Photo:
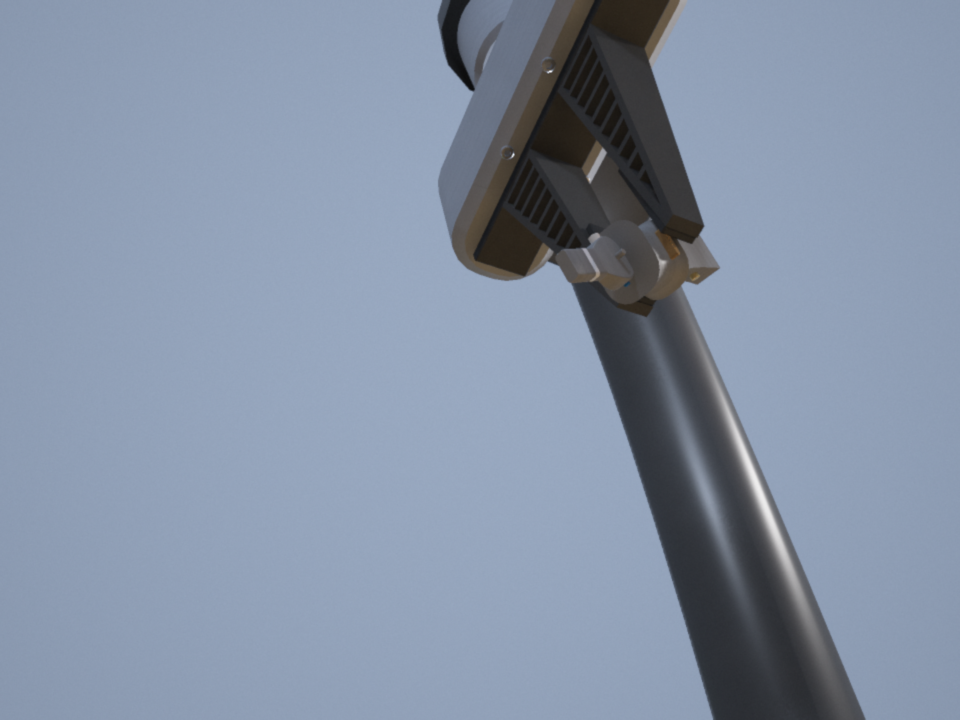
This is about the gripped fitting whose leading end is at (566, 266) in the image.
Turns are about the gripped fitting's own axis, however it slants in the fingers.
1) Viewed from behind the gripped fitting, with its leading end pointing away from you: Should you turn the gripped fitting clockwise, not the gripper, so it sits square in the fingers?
Yes
